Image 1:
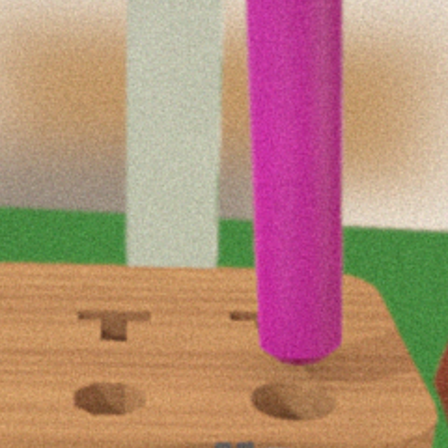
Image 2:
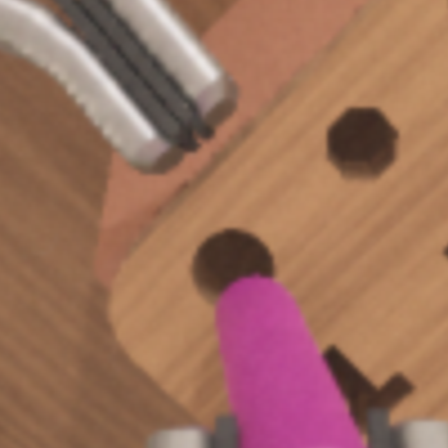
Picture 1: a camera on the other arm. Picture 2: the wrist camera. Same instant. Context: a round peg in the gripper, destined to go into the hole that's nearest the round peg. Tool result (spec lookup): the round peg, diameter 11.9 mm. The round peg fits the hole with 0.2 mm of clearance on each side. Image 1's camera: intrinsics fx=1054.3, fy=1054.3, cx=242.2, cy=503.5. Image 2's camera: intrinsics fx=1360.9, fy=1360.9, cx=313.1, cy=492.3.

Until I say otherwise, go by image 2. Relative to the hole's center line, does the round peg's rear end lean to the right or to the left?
Right
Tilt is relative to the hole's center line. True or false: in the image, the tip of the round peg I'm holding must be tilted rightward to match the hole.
True
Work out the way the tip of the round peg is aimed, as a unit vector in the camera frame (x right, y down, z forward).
[-0.10, -0.32, 0.94]
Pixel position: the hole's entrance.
(233, 270)
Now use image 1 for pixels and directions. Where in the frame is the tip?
(300, 354)
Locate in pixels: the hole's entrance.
(293, 400)
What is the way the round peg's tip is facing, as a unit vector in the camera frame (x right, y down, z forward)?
[0.05, 0.85, 0.53]
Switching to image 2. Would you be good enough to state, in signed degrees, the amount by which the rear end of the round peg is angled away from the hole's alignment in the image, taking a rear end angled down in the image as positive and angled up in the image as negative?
-3°
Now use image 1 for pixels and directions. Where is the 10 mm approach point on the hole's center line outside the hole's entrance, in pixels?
(299, 334)
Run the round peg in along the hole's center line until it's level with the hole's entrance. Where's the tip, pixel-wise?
(298, 380)
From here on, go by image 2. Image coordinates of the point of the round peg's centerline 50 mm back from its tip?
(285, 406)
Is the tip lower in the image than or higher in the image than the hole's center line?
Lower
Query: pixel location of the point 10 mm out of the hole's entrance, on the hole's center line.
(230, 286)
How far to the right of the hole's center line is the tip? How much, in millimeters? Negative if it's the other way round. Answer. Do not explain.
3.3
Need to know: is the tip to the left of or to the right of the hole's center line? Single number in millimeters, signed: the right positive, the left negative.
3.3
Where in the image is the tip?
(255, 315)
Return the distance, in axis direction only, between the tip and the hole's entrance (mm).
4.3 mm
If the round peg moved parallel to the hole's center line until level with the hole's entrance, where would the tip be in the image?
(256, 307)
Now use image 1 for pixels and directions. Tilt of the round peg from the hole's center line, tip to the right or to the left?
Right
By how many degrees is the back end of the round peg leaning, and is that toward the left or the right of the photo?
6°, toward the left.
